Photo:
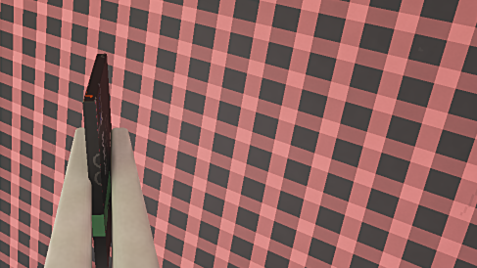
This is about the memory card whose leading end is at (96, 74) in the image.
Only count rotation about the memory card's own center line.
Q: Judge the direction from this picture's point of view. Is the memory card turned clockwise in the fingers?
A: yes
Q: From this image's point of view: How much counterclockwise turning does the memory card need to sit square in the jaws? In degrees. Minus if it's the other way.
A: 5
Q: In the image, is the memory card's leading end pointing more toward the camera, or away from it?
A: toward
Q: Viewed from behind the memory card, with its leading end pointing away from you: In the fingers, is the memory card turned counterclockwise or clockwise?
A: counterclockwise
